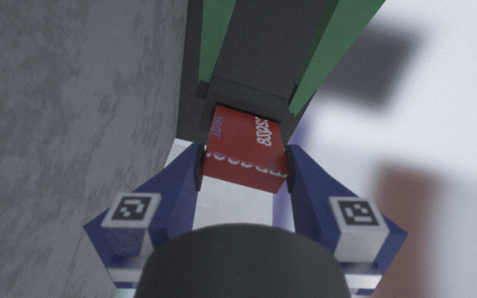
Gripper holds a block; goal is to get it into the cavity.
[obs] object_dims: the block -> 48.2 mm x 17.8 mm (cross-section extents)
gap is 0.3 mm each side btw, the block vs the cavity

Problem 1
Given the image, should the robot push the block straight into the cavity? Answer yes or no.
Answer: Yes. It's lined up and straight, so guide it straight in.
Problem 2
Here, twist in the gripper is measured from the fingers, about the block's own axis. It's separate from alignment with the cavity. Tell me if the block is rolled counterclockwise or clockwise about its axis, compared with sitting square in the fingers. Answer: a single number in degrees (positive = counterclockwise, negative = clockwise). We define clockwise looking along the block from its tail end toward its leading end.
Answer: -18
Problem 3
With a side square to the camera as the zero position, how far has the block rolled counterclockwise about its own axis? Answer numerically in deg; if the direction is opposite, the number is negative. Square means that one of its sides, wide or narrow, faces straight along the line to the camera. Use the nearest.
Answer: -19
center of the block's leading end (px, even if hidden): [244, 123]
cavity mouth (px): [244, 123]
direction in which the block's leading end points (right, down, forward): [0.02, -0.56, 0.83]
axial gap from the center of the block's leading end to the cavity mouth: 0 mm
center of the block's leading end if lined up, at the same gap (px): [244, 123]
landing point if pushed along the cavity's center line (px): [244, 123]
